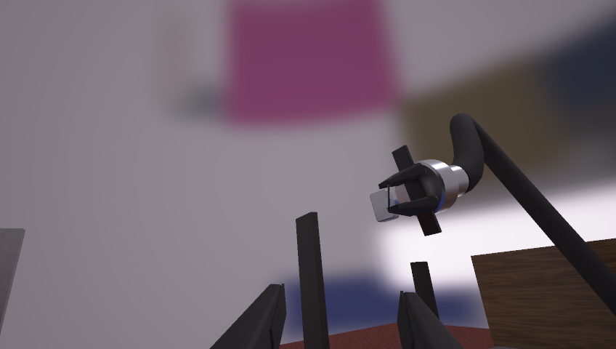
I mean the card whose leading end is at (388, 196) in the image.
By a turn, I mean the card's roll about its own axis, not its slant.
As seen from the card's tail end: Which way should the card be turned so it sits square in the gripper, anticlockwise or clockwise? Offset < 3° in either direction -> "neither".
clockwise
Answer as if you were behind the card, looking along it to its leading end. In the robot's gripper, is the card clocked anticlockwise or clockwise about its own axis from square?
anticlockwise
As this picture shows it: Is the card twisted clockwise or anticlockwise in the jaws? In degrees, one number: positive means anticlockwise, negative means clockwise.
-19
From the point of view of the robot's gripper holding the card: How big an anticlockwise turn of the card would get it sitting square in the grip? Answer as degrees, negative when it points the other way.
-19
